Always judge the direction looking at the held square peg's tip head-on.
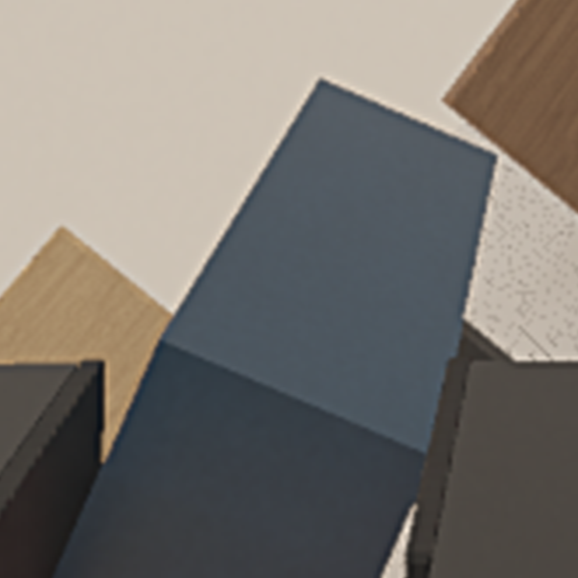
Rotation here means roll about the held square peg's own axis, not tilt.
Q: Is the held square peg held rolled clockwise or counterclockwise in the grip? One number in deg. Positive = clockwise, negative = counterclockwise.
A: -23
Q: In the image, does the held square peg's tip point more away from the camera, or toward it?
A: away
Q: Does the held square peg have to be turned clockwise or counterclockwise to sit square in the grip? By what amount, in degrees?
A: clockwise, 23°
